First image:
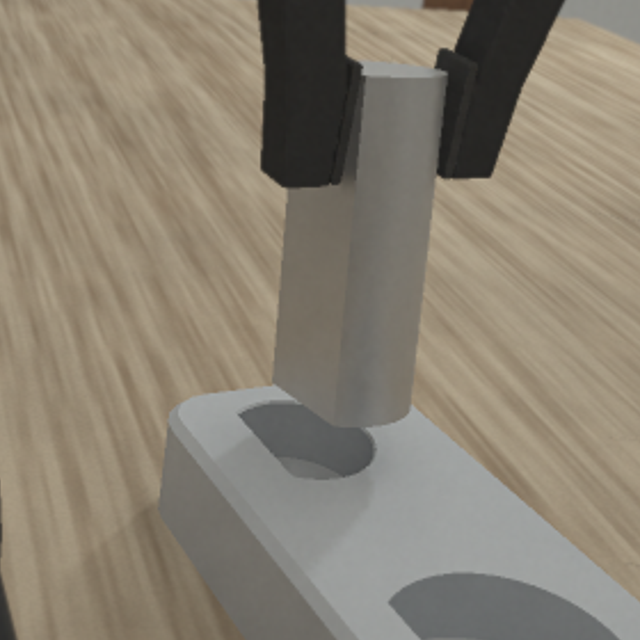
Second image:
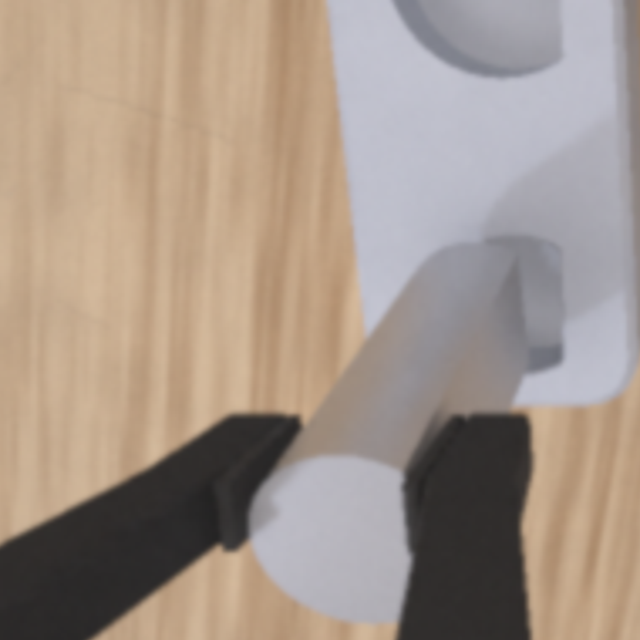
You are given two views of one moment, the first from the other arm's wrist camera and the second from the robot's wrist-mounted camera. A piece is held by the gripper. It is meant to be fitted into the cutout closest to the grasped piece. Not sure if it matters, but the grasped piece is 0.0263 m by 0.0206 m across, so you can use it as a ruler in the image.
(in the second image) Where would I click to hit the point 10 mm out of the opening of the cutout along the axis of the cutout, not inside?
(506, 326)
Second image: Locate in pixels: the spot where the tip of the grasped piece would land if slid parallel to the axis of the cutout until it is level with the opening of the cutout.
(494, 292)
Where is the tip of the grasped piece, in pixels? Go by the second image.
(481, 309)
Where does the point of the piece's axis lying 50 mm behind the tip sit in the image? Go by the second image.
(382, 492)
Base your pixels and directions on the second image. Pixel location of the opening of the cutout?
(519, 306)
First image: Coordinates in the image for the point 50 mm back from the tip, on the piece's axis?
(362, 125)
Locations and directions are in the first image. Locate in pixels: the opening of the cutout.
(301, 437)
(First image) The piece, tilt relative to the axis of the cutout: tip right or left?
Right
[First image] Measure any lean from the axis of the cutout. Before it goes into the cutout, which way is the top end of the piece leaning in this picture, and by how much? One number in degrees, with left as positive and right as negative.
4°
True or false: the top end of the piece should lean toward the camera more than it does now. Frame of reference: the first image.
True
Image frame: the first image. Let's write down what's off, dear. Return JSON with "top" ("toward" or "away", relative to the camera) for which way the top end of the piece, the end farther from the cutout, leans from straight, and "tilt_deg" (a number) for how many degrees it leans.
{"top": "away", "tilt_deg": 7}
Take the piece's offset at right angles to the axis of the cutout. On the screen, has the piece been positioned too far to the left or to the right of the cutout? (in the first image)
It has been positioned too far to the right.
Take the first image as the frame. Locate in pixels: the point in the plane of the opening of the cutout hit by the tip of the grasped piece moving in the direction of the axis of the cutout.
(329, 441)
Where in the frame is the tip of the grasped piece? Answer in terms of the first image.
(336, 398)
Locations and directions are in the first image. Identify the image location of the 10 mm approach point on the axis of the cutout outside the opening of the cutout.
(309, 389)
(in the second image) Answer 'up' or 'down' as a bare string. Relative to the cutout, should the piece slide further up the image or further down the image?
down
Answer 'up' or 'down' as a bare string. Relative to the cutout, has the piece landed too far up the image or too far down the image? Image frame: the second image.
up
